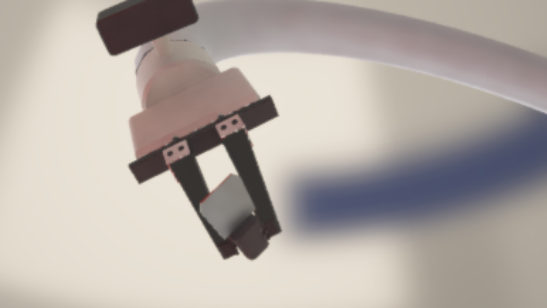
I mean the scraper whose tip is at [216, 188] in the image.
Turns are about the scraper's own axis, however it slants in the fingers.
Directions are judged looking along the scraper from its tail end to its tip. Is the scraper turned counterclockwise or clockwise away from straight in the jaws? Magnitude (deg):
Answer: 19.0° clockwise
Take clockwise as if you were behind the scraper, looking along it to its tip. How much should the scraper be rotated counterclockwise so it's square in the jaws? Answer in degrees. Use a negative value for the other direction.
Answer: 19.0
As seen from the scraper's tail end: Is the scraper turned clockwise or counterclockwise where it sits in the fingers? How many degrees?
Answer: 19.0° clockwise
